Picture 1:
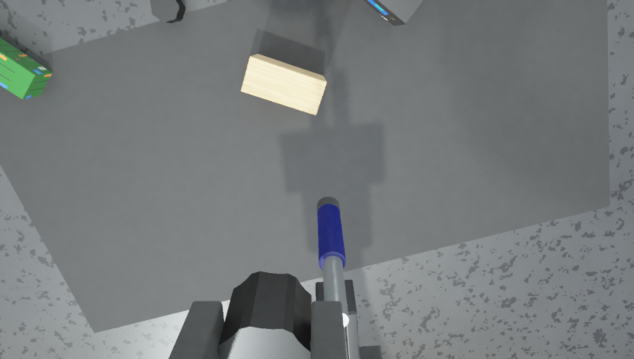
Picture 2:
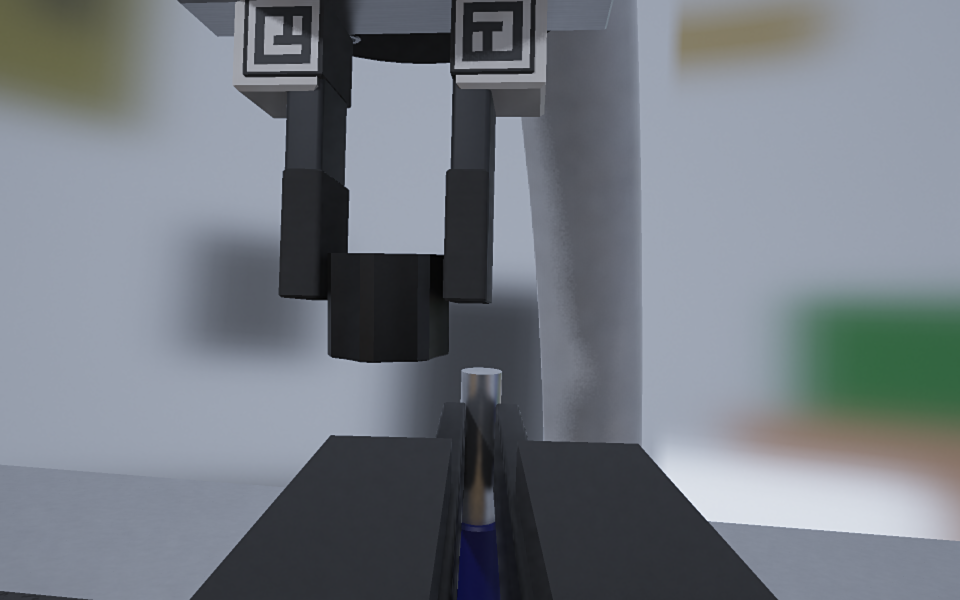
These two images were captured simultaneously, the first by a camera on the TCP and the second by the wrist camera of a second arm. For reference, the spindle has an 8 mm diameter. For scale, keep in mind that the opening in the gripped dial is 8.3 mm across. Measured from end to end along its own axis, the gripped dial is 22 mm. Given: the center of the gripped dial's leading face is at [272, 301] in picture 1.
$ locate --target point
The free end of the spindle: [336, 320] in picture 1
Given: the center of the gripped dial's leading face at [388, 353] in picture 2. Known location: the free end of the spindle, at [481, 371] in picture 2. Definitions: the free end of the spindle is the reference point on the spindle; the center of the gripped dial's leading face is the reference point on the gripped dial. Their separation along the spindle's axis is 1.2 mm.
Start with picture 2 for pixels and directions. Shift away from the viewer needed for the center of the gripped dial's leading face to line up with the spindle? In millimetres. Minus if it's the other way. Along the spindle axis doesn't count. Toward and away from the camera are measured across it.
-13.5

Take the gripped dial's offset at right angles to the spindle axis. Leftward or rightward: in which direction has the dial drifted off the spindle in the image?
Leftward

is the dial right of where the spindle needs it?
no
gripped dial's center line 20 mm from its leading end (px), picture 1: [264, 354]
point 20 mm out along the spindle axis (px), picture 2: [484, 269]
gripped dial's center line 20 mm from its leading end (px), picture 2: [389, 261]
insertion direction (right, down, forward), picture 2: [-0.03, 1.00, 0.06]
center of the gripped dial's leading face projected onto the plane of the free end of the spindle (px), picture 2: [388, 358]
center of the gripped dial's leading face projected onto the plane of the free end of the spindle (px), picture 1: [272, 298]
